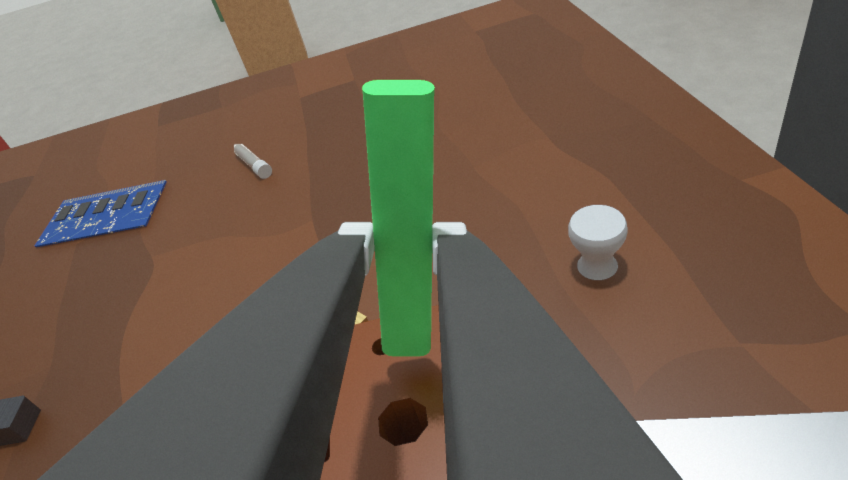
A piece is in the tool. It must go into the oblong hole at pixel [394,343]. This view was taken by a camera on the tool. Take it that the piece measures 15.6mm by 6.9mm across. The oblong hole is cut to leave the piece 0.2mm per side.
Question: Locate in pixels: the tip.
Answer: (406, 347)

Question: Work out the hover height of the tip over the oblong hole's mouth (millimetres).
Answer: 9.3 mm

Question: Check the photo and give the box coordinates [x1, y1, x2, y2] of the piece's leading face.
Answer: [382, 338, 430, 356]

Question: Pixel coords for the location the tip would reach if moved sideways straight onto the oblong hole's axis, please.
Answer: (387, 326)

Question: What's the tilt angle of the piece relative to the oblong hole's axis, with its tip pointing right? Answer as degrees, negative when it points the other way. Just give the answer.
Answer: -11

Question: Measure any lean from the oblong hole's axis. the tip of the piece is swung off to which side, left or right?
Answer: left

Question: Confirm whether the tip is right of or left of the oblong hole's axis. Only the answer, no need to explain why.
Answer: right

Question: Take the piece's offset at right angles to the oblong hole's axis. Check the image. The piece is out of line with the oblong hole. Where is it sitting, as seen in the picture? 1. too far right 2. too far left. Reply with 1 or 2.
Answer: 1

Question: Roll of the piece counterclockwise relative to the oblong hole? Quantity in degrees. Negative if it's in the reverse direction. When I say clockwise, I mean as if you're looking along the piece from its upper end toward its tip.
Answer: -7

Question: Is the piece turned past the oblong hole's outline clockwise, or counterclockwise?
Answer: clockwise

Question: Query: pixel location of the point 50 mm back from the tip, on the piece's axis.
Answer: (402, 226)

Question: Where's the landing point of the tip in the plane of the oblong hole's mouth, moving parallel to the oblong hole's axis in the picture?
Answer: (412, 364)

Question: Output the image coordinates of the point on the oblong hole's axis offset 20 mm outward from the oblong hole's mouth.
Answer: (379, 306)

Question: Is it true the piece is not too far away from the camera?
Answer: Yes

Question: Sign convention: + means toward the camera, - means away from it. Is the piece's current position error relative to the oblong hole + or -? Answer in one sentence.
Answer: The error is +.
